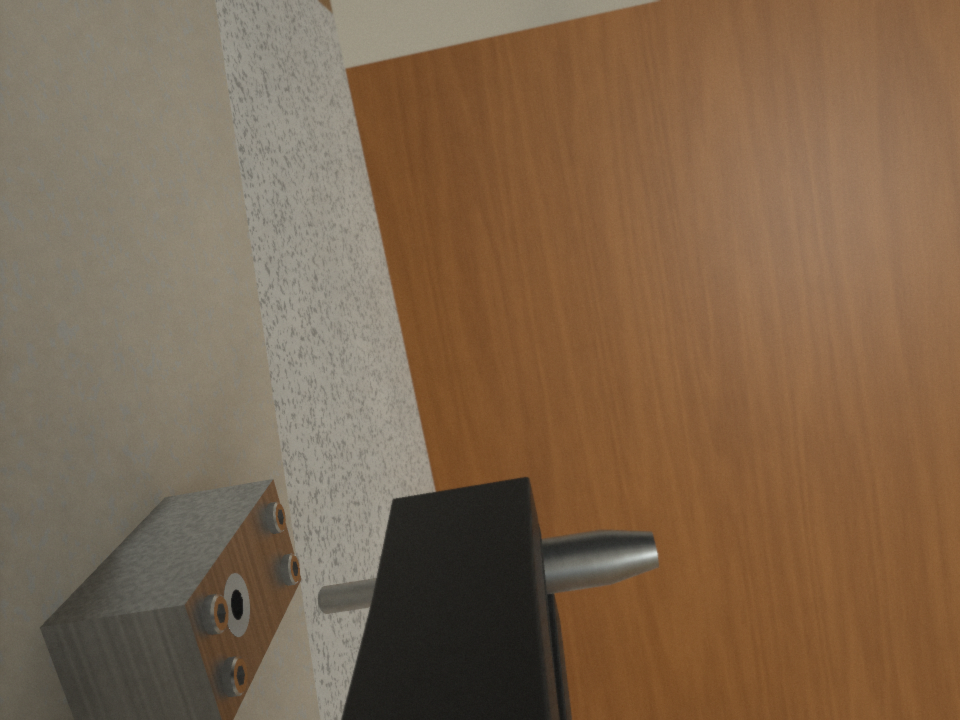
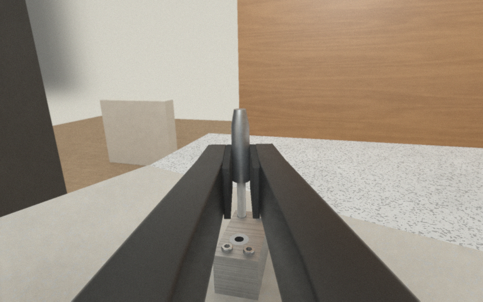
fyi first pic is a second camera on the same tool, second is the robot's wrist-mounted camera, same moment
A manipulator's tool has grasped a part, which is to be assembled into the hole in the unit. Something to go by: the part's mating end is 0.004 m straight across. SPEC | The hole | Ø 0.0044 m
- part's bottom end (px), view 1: (320, 600)
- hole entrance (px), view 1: (237, 604)
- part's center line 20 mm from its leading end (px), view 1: (453, 580)
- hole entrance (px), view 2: (239, 239)
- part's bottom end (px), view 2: (241, 216)
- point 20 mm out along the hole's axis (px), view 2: (238, 201)
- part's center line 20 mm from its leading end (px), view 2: (241, 175)
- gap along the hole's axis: 12.5 mm
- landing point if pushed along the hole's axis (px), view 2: (242, 239)
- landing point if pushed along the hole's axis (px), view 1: (239, 613)
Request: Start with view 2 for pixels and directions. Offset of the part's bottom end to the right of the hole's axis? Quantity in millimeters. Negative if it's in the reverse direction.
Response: 1.4
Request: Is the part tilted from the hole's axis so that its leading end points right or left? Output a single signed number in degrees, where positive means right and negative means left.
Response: 0
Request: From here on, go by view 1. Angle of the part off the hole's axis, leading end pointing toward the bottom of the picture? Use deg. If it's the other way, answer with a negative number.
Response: 0
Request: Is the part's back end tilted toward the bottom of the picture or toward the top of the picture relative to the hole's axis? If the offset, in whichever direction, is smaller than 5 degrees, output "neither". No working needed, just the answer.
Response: neither
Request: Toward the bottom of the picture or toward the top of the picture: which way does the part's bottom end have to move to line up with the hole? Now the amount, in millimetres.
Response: 1.3 mm up
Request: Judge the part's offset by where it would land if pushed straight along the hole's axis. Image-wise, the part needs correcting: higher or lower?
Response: Higher
